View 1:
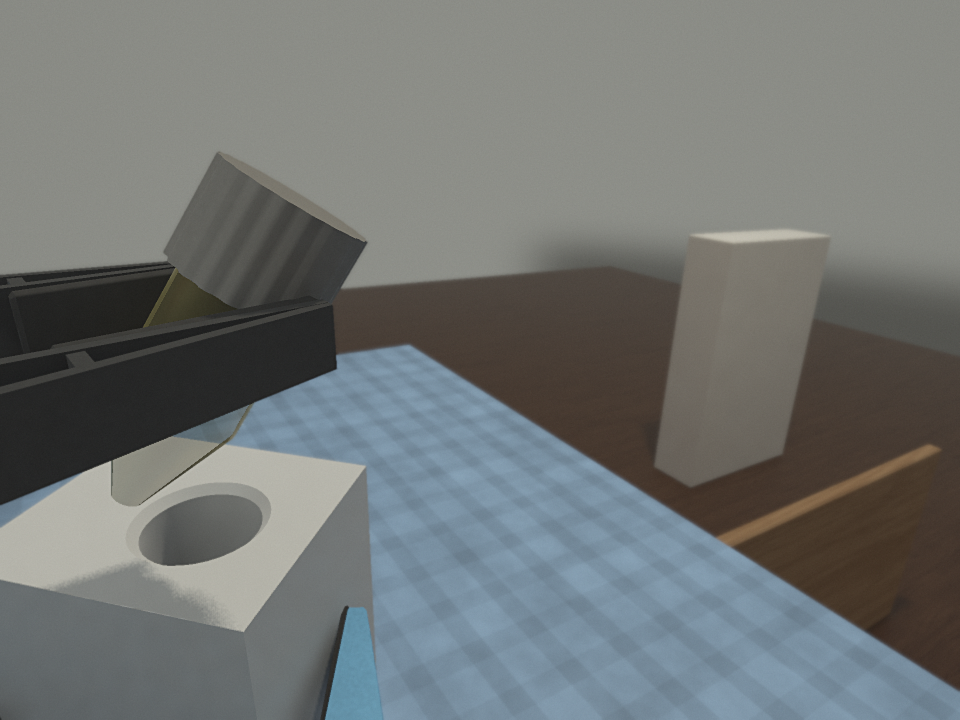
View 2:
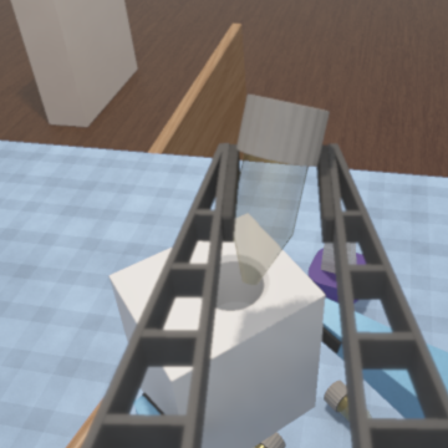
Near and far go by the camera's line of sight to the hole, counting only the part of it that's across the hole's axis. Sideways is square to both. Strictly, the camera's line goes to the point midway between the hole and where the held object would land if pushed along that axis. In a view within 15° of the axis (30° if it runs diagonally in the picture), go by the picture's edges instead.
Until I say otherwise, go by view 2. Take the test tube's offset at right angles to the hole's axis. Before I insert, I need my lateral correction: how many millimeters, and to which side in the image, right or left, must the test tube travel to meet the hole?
4.8 mm, left
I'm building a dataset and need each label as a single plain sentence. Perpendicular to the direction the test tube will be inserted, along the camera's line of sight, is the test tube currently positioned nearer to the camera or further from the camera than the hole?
It is positioned nearer to the camera.
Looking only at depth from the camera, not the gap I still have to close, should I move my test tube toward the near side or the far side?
Toward the far side.
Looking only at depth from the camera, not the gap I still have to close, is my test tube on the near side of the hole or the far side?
It's on the near side.
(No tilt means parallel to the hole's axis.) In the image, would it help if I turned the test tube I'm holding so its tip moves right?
Yes
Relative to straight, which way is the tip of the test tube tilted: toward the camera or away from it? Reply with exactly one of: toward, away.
toward
